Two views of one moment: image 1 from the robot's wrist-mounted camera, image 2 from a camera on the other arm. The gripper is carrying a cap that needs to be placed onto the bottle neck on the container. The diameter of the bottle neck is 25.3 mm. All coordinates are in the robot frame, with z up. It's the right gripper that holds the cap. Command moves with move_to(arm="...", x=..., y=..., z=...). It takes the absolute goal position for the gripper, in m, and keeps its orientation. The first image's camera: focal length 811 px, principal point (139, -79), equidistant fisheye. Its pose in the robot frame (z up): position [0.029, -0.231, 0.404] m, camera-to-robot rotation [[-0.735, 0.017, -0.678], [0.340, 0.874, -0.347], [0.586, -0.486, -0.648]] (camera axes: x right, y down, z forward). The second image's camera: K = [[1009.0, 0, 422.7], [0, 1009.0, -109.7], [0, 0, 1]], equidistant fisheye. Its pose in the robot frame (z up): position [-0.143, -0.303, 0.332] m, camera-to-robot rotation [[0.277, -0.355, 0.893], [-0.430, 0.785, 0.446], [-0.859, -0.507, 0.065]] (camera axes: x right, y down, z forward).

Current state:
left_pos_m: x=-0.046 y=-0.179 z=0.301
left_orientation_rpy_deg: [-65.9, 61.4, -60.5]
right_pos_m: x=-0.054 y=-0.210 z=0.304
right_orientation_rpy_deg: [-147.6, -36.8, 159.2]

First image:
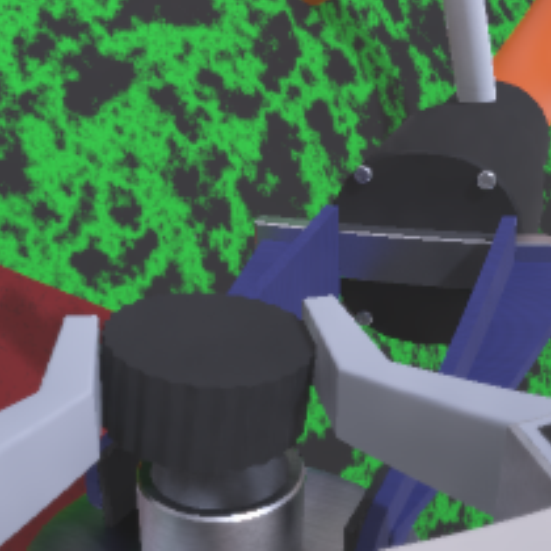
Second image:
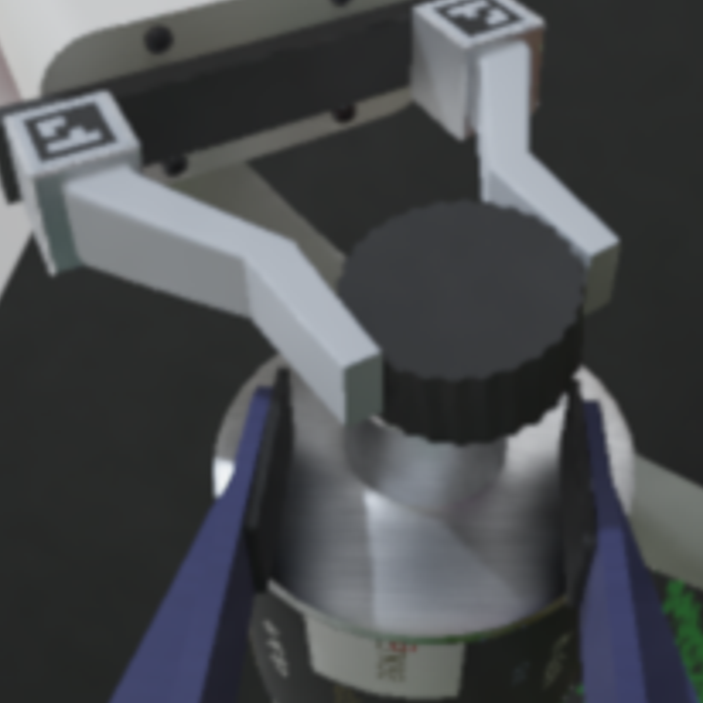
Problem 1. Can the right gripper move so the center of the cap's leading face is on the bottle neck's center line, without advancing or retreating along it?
move_to(arm="right", x=-0.052, y=-0.208, z=0.309)
